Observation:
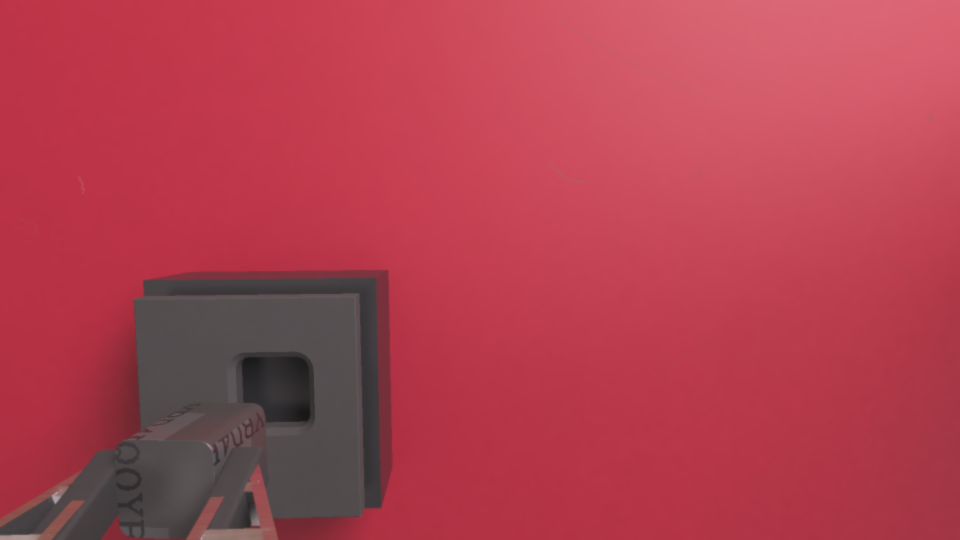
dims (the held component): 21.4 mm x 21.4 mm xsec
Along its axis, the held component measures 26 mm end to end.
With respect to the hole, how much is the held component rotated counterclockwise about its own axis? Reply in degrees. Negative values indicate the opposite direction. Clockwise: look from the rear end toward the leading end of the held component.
+0.2
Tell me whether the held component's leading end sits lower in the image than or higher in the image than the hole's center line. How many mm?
2.5 mm lower
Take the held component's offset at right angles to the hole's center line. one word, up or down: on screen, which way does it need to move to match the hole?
up
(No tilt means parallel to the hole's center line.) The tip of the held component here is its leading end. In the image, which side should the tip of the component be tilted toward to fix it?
Left
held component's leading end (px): (225, 444)
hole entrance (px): (271, 394)
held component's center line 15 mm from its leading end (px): (193, 468)
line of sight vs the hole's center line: 23.6°
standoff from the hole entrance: 35.2 mm
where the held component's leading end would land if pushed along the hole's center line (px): (270, 402)
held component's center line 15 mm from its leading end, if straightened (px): (199, 468)
